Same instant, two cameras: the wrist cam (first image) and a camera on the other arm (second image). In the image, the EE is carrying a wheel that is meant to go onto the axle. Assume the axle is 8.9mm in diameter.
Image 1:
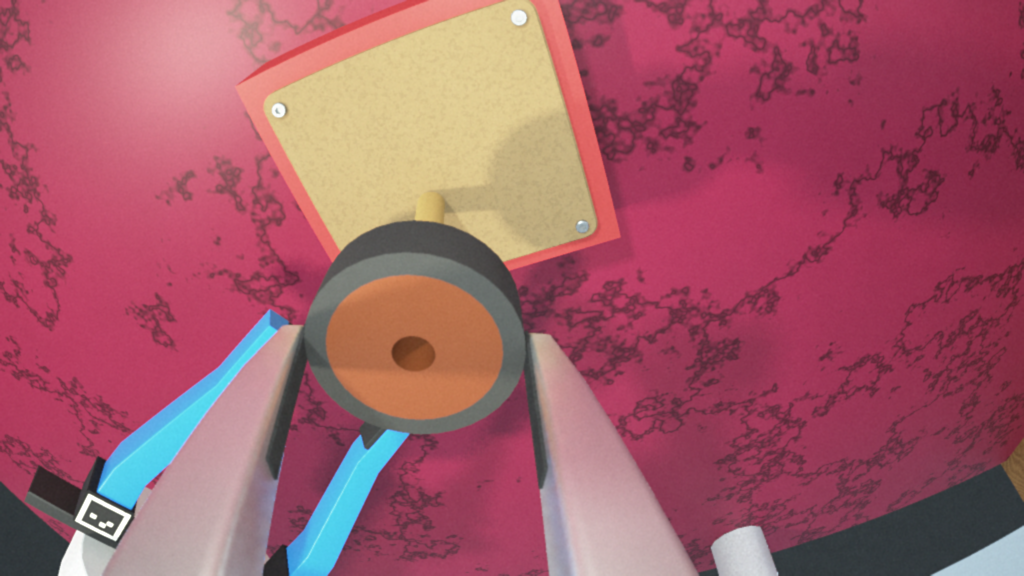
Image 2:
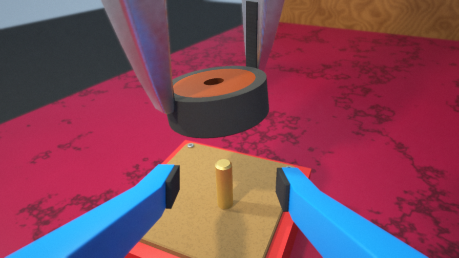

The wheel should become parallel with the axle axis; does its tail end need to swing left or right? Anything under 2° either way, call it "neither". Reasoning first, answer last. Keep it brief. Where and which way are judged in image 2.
Leading end at (219, 114)
10 mm back along its center line: (215, 94)
If it were straight, that would be at (218, 95)
The difference has a component of 2.2 px left
At about 2.2 px/mm, that's 2.2 / 2.2 = 1.0 mm
Its tail end leans asin(1.0 / 10) = 6° that way, so its leading end points right
Answer: right

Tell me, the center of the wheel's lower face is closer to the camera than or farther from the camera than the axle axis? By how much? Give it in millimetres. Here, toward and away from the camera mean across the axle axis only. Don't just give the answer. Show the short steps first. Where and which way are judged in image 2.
Image 2: leading end at (219, 114), axle at (223, 163)
Image 1: leading end at (419, 312), axle at (426, 252)
Let g be the gap along the axis, d the offset away from image 2's camera, and s the offset to the right in image 2
s ≈ -1.0 mm
In image 2 it looks 22.6 mm out along the axis: 0.8 g + 0.6 d = 22.6
In image 1 it looks 13.9 mm out along the axis: 0.55 g - 0.67 d + 0.49 s = 13.9
Solving: g = 27.5 mm, d = 1.1 mm
Answer: 1.1 mm farther

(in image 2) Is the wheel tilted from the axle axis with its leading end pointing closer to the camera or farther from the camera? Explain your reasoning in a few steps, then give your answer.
Leading end at (219, 114)
10 mm back along its center line: (215, 94)
If it were straight, that would be at (218, 95)
The difference has a component of 0.7 px farther from the camera
At about 0.93 px/mm, that's 0.7 / 0.93 = 0.8 mm
Its tail end leans asin(0.8 / 10) = 5° that way, so its leading end points closer to the camera
Answer: closer

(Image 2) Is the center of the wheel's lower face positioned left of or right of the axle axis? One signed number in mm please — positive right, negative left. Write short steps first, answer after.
Leading end at (219, 114), axle at (223, 163)
Gap along the axis ≈ 27.6 mm
Pushed straight on, it lands at (221, 161)
Its miss has a component of 2.0 px left
Scale that way ≈ 1.95 px/mm
Offset = 2.0 / 1.95 = 1.0 mm
Answer: -1.0
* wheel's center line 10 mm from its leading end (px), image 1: (415, 336)
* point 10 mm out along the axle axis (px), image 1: (424, 273)
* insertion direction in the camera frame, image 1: [-0.08, -0.61, 0.79]
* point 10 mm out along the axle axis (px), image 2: (222, 146)
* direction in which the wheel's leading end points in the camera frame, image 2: [0.13, 0.88, 0.45]
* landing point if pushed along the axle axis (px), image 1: (425, 248)
